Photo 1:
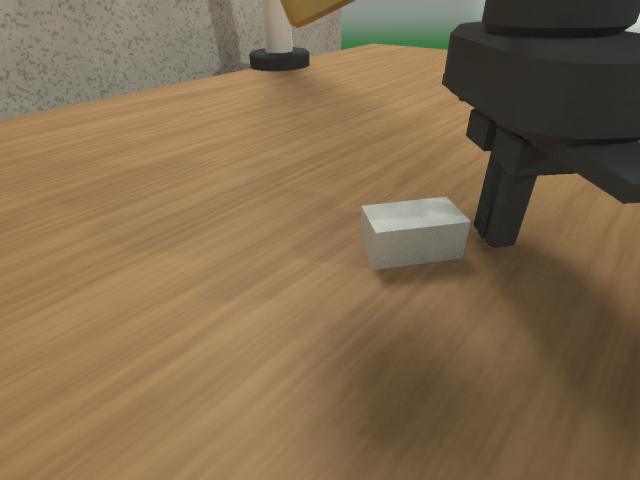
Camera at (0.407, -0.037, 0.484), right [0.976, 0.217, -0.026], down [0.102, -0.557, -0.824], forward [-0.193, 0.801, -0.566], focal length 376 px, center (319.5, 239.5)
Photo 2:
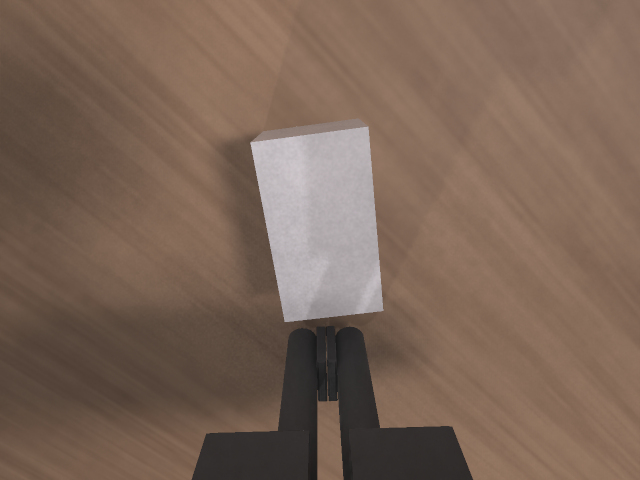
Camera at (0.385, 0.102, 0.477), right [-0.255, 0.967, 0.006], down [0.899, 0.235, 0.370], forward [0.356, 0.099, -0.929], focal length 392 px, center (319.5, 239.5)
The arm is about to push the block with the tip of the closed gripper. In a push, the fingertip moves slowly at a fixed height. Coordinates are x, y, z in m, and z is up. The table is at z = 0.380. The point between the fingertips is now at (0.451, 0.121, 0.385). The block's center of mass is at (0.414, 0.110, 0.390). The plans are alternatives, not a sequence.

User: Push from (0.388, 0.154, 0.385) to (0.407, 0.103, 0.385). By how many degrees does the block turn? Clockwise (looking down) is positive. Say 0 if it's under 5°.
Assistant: -52

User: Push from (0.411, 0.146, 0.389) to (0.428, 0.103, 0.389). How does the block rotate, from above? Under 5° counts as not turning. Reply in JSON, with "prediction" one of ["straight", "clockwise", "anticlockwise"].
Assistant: {"prediction": "clockwise"}

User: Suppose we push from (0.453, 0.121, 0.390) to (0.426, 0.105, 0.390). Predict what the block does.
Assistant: It slides, and turns clockwise by about 15° (seen from above).

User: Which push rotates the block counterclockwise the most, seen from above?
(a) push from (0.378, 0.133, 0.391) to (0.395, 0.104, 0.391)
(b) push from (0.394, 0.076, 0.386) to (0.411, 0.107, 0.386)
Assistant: (a)

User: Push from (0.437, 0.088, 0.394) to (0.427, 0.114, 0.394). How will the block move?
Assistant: It slides, and turns counterclockwise by about 40° (seen from above).

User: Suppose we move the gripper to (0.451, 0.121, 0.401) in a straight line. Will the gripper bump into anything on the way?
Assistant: No.

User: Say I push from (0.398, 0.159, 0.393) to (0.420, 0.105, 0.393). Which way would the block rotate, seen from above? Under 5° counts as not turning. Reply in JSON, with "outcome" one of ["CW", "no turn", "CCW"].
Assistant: {"outcome": "CW"}

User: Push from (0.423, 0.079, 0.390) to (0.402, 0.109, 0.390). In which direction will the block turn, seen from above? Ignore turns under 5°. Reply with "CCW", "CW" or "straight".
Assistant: CW

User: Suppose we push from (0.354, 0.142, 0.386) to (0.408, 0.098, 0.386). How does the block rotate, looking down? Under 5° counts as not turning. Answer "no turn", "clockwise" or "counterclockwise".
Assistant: counterclockwise

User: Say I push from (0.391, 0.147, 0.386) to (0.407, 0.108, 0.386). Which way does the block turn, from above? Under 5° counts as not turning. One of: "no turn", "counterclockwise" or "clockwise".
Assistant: counterclockwise

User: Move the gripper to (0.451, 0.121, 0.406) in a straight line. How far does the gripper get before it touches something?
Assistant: All the way

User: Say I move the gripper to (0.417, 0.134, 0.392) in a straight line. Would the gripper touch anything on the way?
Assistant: Yes.
